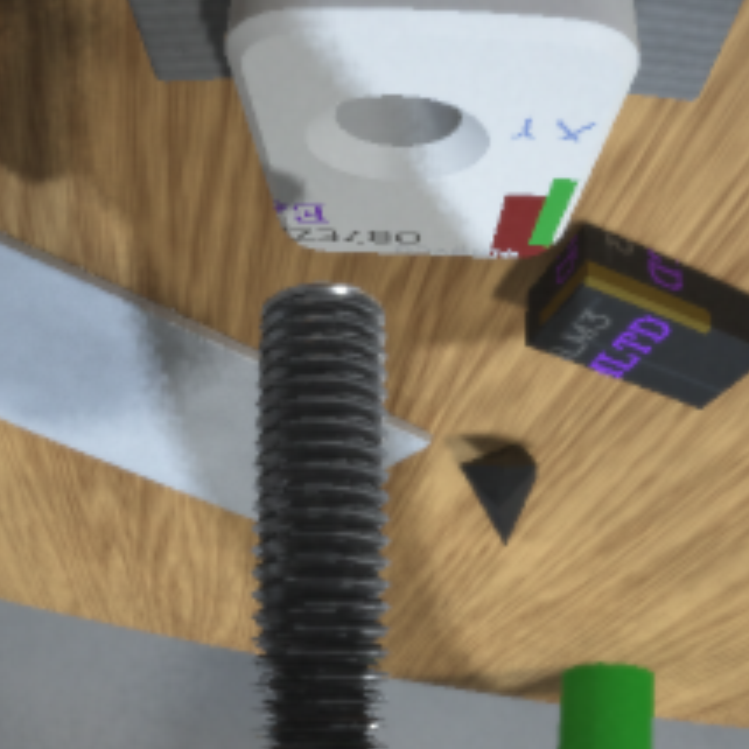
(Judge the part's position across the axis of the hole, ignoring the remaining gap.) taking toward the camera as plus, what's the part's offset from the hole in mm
-1.8 mm
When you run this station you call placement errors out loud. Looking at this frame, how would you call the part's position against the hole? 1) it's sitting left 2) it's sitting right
1
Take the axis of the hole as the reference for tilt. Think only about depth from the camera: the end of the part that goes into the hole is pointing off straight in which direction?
Away from the camera
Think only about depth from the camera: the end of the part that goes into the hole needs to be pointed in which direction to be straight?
Toward the camera
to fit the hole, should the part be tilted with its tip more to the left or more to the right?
right
